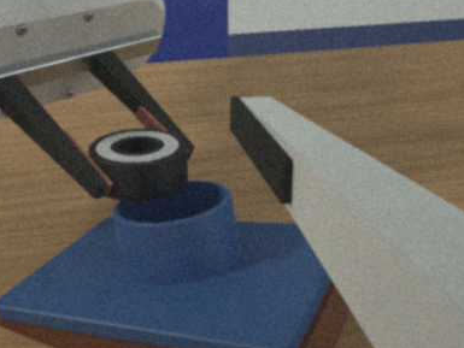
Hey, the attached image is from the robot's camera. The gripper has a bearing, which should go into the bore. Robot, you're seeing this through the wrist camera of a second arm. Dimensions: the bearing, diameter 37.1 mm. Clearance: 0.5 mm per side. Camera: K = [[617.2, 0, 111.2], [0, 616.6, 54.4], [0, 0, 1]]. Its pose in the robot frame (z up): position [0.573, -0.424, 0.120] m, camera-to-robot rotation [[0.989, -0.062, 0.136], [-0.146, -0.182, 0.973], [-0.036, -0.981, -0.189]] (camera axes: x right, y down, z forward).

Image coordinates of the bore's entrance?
(171, 200)

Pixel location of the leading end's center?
(139, 178)

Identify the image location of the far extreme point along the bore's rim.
(166, 184)

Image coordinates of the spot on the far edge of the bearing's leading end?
(137, 159)

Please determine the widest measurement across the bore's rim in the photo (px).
109 px

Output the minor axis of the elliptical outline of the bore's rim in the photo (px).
37 px

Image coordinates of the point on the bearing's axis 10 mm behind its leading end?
(137, 154)

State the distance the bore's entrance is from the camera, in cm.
22.2 cm

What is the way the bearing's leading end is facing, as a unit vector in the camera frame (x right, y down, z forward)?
[0.07, 0.97, 0.23]

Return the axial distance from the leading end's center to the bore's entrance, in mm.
3.4 mm

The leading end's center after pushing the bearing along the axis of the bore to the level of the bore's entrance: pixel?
(141, 187)

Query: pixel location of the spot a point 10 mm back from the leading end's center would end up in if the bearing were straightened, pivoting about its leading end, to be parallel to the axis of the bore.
(134, 153)

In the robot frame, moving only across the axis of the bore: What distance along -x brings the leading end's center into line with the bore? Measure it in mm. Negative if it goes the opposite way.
-6.5

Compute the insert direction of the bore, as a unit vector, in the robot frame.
[0.14, -0.12, -0.98]

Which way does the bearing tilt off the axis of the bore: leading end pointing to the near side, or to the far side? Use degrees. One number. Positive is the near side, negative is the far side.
-8

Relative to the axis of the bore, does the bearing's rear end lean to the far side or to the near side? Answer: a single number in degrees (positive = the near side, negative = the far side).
8

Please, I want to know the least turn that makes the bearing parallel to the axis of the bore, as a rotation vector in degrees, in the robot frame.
[-9, -6, -1]

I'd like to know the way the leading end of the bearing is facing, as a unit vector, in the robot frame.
[0.04, 0.03, -1.00]

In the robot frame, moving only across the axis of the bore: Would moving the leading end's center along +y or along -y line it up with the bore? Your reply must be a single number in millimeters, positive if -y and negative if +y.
21.7

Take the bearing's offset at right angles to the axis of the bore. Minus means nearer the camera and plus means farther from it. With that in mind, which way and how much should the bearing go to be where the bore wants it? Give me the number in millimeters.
-20.6 mm
